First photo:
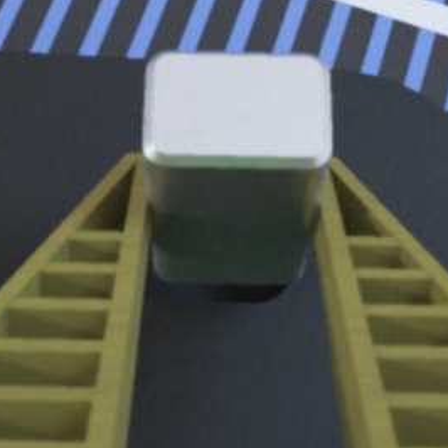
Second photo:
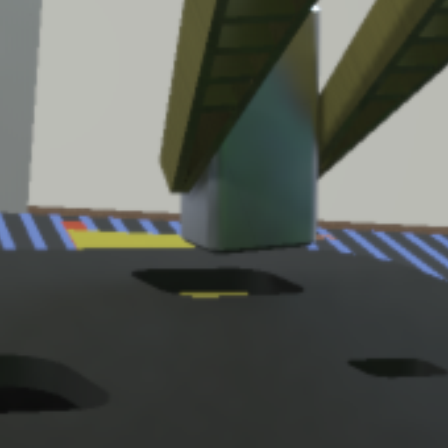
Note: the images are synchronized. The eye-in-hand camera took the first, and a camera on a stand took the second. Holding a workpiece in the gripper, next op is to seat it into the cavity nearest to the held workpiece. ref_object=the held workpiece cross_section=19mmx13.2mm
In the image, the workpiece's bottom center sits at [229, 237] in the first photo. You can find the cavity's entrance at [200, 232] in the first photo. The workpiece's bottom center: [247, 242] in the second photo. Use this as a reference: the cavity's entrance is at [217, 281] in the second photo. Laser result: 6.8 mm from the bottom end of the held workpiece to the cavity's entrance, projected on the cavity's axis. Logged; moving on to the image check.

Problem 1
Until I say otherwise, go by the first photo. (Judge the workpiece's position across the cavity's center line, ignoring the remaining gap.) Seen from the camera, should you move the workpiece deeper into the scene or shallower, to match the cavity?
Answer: Deeper

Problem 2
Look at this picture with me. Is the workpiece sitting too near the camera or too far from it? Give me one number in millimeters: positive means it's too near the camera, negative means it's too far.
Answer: +2 mm

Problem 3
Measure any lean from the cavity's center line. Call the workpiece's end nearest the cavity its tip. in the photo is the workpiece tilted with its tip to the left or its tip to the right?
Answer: right

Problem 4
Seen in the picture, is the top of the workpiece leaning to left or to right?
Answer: left

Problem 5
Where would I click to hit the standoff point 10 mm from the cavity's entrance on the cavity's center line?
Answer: [206, 204]

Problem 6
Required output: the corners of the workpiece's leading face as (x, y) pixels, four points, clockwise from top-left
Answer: [164, 195], [295, 197], [296, 280], [160, 278]

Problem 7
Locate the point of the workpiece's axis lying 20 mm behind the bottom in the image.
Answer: [233, 174]

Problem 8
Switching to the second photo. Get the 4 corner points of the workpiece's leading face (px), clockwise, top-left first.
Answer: [182, 240], [279, 231], [314, 245], [215, 255]

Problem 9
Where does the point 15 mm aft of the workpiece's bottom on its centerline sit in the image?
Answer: [249, 148]

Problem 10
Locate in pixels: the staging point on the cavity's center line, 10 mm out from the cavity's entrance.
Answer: [222, 218]

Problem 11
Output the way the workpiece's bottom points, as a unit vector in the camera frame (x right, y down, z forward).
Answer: [0.00, 0.99, 0.13]

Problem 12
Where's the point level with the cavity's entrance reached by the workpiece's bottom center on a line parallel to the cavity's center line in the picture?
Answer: [244, 285]

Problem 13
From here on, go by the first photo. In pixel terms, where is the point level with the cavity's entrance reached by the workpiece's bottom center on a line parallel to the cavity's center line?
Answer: [224, 254]
